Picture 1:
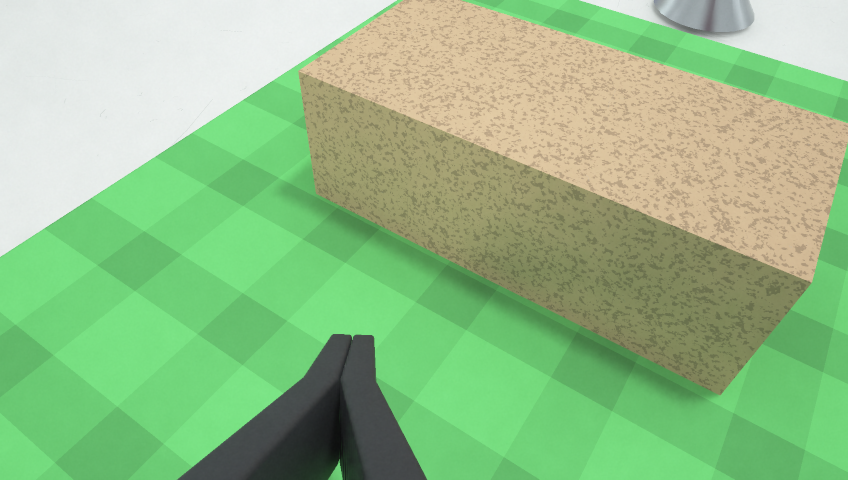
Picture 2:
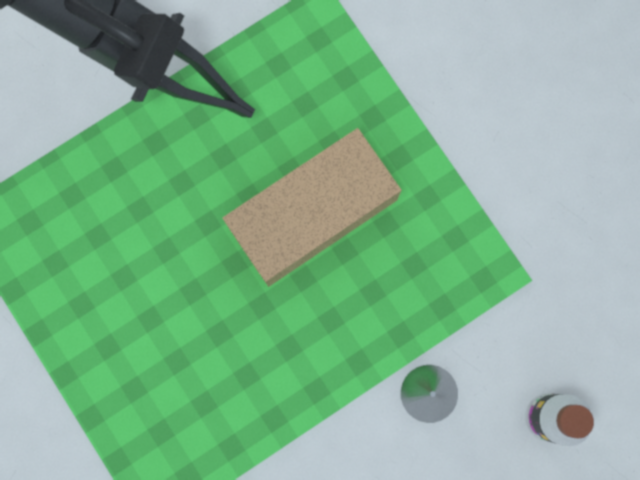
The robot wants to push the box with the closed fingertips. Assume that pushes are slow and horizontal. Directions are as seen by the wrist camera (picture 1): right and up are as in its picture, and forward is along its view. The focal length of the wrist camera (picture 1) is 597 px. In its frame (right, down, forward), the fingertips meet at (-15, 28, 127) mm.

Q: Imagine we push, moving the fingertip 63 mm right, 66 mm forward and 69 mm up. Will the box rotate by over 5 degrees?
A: No
